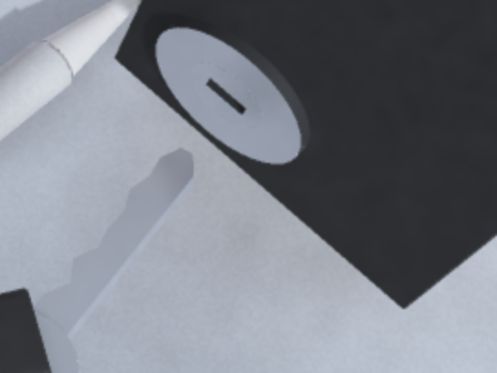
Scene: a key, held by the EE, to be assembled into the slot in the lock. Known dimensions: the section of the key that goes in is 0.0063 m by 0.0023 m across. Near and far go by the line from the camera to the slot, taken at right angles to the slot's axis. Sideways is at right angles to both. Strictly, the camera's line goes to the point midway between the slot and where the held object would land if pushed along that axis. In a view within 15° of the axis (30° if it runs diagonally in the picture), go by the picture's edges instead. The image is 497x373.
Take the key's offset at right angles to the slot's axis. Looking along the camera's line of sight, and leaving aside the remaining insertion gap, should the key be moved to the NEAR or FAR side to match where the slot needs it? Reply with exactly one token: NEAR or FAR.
NEAR

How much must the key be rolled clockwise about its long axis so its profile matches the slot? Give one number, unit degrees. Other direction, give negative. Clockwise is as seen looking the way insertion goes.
19

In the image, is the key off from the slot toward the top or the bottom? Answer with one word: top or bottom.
bottom

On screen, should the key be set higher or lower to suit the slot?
higher

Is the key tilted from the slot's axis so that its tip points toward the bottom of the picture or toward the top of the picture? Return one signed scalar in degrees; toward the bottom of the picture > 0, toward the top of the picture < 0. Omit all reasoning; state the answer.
-6

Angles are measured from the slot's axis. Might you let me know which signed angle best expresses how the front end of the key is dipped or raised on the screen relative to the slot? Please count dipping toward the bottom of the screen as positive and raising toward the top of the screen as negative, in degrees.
-6°
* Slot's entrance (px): (226, 96)
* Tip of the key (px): (187, 154)
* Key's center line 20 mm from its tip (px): (106, 254)
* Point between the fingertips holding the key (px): (44, 352)
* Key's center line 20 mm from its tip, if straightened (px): (95, 245)
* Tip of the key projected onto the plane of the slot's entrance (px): (216, 126)
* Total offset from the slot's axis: 9.5 mm
